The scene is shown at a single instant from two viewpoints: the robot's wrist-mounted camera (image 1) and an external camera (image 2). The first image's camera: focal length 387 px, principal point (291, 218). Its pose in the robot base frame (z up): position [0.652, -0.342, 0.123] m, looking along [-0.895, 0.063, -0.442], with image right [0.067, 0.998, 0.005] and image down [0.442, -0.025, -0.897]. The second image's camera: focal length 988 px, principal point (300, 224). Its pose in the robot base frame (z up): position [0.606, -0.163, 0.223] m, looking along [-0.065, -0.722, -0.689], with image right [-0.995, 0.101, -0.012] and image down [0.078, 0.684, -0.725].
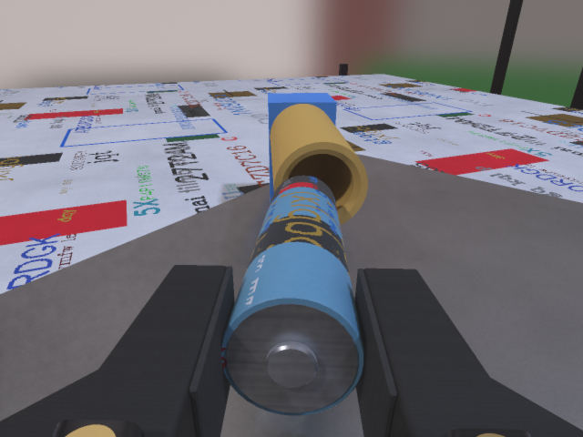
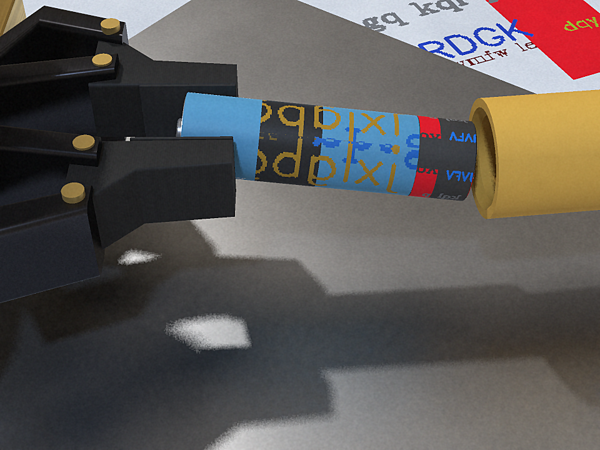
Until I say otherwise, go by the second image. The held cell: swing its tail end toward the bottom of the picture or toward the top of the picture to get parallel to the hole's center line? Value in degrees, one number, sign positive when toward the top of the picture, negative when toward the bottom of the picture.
-10
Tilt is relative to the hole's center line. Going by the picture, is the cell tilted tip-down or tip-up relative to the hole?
tip-down
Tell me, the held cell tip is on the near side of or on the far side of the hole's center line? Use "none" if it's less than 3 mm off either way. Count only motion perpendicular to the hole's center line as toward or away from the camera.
far side
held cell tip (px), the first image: (303, 206)
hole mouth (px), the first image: (321, 188)
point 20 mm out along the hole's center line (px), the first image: (332, 219)
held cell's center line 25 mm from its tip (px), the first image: (300, 240)
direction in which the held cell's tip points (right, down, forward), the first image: [0.05, -0.33, 0.94]
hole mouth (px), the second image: (482, 158)
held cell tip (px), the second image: (467, 161)
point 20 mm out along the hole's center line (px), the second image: (392, 165)
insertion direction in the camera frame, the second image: [0.99, -0.08, 0.06]
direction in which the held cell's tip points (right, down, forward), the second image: [0.99, 0.09, 0.06]
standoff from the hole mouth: 1.6 mm
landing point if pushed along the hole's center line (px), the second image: (474, 160)
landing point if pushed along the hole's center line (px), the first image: (302, 204)
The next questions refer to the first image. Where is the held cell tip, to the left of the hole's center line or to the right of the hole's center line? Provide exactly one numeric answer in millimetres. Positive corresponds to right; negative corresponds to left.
-6.3
